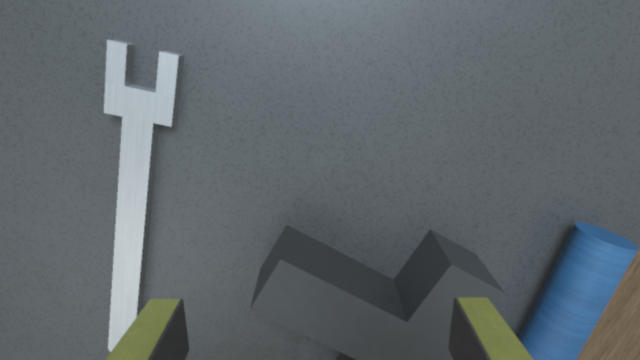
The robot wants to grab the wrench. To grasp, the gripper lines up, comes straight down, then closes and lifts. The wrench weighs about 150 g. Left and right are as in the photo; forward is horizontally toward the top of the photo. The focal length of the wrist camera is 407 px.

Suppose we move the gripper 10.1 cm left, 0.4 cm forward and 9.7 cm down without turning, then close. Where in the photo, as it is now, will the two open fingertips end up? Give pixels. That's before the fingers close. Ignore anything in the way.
(35, 185) and (176, 184)

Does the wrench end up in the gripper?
Yes
